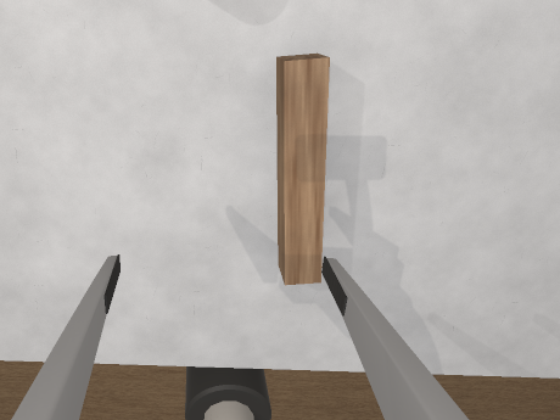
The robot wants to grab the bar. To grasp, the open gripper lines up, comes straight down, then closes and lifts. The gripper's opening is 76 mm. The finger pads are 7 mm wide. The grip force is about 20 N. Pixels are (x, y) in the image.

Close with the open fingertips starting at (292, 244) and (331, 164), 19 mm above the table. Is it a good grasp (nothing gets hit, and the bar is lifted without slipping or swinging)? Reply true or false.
false
